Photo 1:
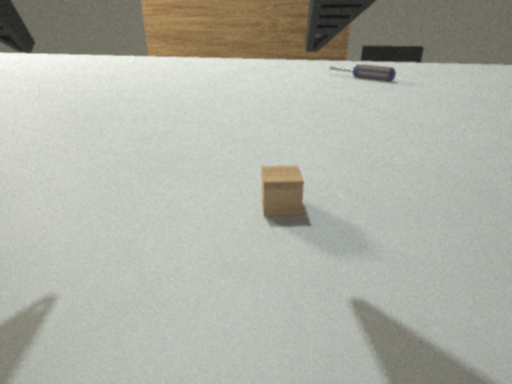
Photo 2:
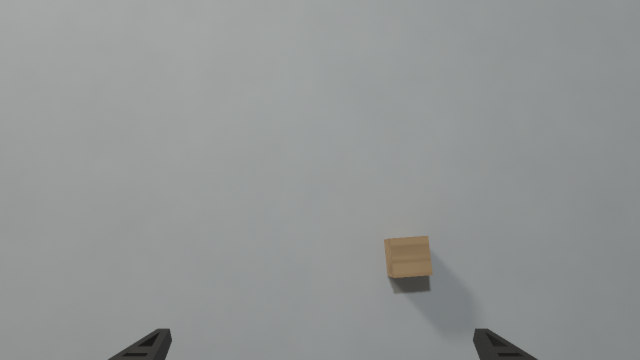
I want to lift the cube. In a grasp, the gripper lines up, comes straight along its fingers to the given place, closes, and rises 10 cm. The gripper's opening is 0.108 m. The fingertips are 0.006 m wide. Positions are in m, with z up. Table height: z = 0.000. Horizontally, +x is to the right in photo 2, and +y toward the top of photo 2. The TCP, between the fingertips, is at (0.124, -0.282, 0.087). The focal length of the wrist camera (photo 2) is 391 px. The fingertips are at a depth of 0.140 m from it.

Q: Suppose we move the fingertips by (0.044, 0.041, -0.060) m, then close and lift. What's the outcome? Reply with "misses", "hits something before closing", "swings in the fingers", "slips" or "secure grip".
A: misses

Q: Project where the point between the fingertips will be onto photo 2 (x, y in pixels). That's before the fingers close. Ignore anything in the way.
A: (405, 229)

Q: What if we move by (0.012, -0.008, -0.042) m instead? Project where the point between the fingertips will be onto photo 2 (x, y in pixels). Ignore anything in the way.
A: (347, 333)

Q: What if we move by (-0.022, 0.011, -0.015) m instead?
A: (266, 298)

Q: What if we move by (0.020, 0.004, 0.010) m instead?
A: (381, 327)
